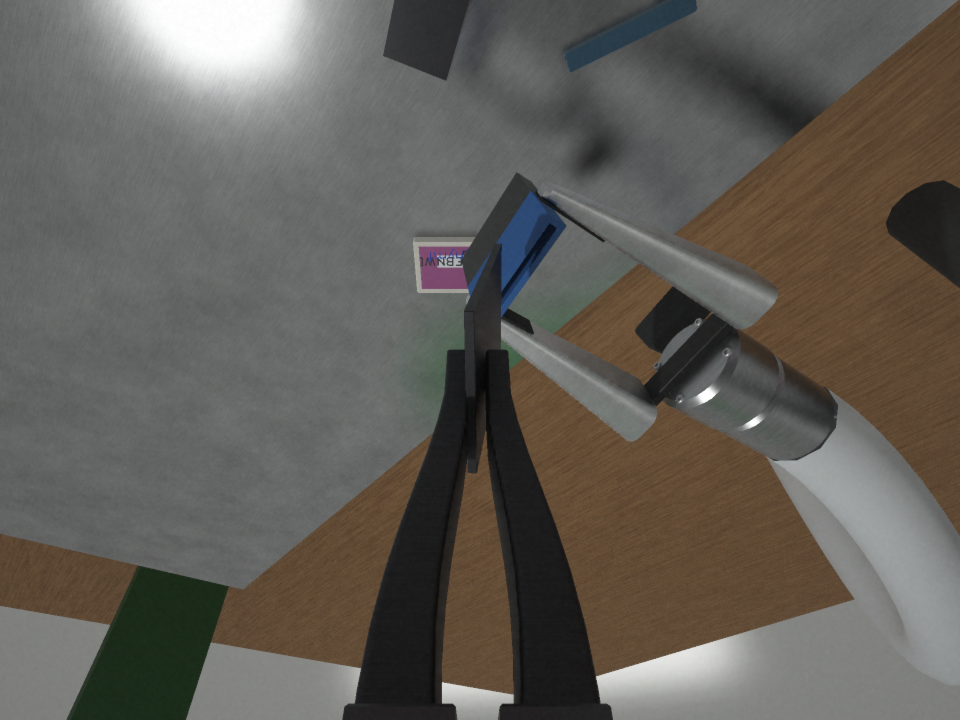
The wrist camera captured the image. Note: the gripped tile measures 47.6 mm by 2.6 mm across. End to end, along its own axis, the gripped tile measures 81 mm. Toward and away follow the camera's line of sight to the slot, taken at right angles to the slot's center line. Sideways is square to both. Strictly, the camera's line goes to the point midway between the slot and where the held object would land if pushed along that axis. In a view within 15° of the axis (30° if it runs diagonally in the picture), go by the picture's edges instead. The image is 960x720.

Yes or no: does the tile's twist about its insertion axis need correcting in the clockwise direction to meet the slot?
Yes

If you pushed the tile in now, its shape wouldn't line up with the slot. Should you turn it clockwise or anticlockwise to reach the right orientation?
Turn it clockwise.

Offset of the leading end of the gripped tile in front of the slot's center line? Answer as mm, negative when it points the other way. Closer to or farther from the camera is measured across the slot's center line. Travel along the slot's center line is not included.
-1.0

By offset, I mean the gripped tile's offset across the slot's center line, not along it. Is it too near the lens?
No

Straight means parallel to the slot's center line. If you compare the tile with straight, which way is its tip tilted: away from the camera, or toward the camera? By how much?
Away from the camera, 14 degrees
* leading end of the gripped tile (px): (498, 302)
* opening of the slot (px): (518, 275)
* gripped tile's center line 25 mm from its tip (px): (492, 323)
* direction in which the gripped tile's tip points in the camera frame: [0.12, -0.42, 0.90]
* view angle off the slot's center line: 27°
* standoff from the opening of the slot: 13.5 mm
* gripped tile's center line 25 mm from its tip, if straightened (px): (508, 334)
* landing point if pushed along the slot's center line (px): (493, 287)
